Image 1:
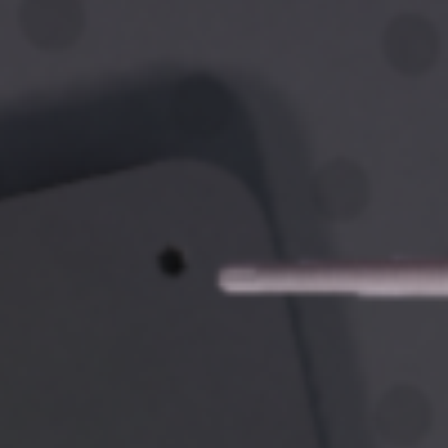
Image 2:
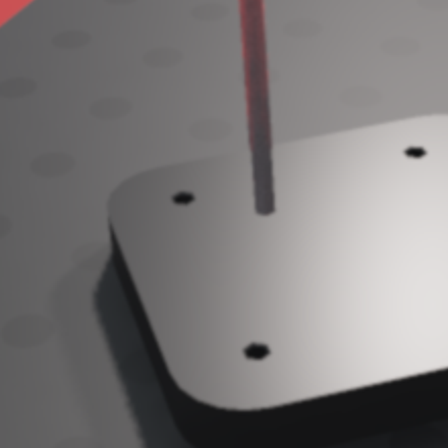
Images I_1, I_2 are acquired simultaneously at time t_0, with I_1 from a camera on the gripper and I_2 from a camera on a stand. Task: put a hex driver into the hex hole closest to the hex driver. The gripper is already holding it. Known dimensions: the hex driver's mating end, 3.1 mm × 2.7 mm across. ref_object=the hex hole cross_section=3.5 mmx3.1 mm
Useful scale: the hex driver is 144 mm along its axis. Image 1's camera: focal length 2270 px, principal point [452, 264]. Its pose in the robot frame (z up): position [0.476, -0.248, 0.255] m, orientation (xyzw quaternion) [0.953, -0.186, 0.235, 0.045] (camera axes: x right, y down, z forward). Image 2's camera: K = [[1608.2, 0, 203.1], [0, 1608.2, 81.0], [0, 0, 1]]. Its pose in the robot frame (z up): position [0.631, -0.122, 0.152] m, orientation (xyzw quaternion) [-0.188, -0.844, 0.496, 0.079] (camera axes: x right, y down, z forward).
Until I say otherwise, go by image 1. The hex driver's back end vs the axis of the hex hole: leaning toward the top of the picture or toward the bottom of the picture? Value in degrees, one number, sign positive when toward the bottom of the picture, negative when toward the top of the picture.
0
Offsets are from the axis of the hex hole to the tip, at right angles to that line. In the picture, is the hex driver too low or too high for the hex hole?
It's too low in the picture.
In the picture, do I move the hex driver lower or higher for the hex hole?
Move it higher in the picture.
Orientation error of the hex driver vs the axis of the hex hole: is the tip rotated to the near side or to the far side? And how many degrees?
1 deg to the near side
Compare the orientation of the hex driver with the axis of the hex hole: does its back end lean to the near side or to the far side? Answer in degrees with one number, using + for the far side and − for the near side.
1
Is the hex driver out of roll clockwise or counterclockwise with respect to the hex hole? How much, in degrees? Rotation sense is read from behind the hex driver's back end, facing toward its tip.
Hard to tell from this view: probably between 23 deg clockwise and 10 deg counterclockwise. I'd look again from closer, or from another side.
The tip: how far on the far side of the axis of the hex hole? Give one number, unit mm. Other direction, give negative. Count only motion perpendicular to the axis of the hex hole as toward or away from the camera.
-2
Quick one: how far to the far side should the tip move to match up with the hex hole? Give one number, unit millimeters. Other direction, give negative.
2
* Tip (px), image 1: [229, 277]
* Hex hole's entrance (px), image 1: [173, 260]
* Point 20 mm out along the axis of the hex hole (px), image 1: [240, 260]
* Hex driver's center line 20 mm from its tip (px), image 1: [310, 276]
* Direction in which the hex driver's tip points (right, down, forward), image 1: [-0.48, 0.01, 0.88]
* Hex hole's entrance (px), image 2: [256, 351]
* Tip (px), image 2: [265, 210]
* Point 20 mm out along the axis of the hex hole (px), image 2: [251, 232]
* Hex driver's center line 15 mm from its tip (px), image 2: [258, 114]
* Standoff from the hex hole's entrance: 22 mm
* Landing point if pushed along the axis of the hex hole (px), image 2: [270, 342]
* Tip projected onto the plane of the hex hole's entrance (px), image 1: [156, 276]
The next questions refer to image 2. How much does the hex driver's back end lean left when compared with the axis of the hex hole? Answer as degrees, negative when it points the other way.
1
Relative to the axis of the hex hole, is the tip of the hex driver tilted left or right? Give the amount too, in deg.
1 deg right
